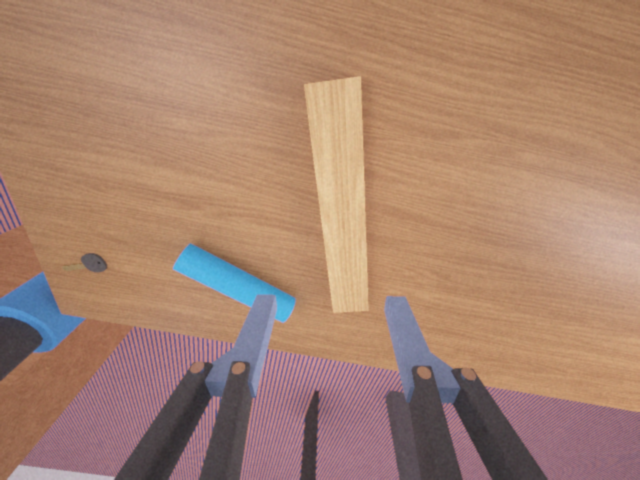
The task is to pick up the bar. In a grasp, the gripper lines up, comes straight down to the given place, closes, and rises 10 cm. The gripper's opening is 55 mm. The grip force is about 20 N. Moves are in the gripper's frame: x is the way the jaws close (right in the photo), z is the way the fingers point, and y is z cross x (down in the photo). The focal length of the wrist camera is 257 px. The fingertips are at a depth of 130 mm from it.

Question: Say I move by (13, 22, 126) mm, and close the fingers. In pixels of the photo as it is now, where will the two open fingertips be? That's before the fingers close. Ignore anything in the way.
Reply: (316, 226) and (372, 226)

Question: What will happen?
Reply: It's held firmly, and lifts cleanly.

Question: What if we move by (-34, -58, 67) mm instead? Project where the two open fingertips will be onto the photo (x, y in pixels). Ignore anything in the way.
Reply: (233, 156) and (320, 155)

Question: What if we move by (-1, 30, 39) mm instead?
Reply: (288, 294) and (368, 295)
